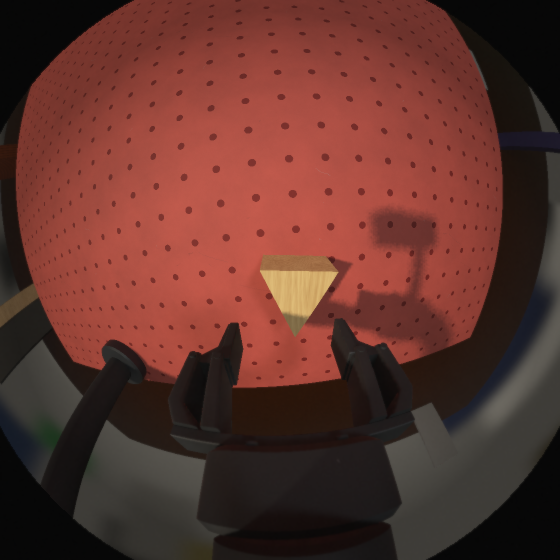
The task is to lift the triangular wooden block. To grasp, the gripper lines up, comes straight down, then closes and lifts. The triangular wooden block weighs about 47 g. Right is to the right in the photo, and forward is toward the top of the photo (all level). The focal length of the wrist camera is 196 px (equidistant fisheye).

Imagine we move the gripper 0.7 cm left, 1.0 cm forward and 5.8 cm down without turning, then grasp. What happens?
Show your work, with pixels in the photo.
Open fingertips: (242, 288) and (311, 286)
Their height above the table: 1.0 cm
Way in: a finger hits the triangular wooden block at (318, 302).
Answer: A finger hits the triangular wooden block on the way in.

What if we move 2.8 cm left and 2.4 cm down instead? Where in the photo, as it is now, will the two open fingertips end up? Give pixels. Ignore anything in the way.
(213, 317) and (291, 315)

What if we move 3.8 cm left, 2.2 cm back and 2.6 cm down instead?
(207, 335) and (279, 335)

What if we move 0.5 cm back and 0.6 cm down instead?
(243, 337) and (329, 333)

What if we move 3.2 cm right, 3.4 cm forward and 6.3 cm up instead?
(294, 375) and (437, 350)
